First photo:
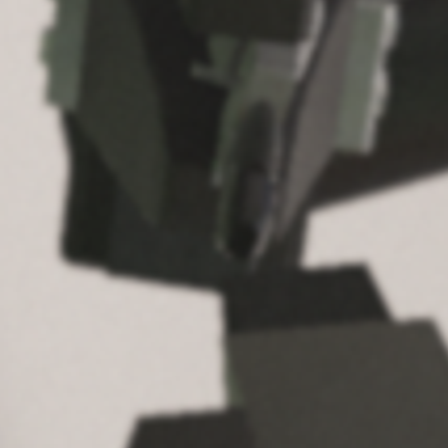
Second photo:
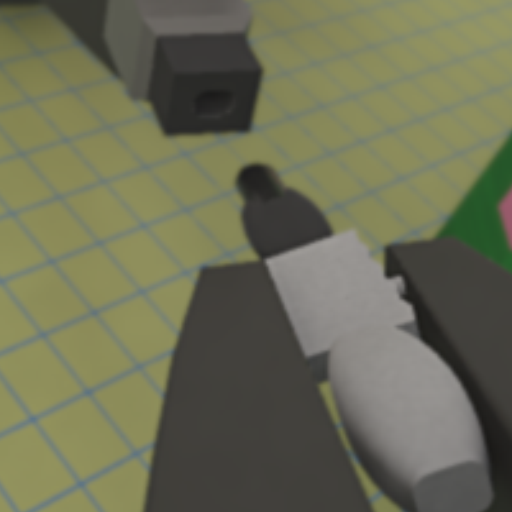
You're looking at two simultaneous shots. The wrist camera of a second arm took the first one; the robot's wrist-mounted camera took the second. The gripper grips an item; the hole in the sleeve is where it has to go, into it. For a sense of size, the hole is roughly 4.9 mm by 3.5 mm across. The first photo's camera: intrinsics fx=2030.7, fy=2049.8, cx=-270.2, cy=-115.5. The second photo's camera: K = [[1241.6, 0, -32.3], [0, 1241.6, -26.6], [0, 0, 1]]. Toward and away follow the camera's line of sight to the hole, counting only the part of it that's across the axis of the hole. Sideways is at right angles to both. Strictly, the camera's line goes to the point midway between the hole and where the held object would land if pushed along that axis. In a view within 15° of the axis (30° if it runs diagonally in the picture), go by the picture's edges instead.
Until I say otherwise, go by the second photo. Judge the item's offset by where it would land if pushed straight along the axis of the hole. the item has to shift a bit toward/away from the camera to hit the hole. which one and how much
toward, 1.4 mm
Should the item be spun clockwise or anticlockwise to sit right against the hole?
clockwise
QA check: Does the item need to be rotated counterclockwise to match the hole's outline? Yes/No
No
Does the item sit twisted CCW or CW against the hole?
It sits twisted 21° CCW.
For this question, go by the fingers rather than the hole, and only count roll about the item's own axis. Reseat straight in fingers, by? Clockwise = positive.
+11°
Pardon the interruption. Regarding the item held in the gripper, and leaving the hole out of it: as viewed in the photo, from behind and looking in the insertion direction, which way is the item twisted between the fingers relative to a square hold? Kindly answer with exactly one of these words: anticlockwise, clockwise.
anticlockwise
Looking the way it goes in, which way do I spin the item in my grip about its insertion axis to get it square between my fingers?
Clockwise
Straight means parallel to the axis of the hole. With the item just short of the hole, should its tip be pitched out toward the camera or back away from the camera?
Out toward the camera
